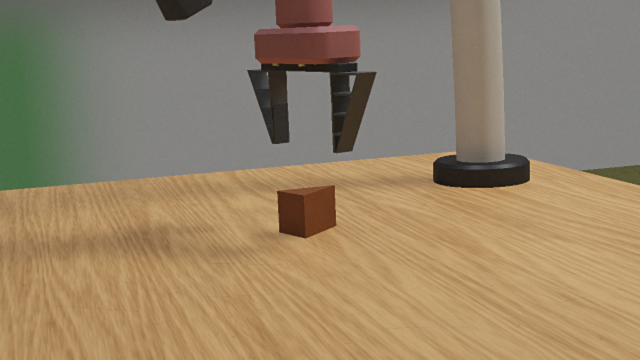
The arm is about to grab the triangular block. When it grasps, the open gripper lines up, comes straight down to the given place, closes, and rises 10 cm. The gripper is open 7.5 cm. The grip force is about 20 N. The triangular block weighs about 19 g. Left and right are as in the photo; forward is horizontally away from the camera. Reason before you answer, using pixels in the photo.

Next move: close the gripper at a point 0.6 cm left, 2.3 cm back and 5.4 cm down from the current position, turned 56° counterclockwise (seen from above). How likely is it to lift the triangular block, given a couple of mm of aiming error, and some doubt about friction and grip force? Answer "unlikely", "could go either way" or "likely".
Open fingertips: (251, 230) and (357, 225)
Their height above the table: 1.0 cm
Way in: clear.
Between the pads: nothing. They close 0.3 cm to the side of it.
Answer: unlikely
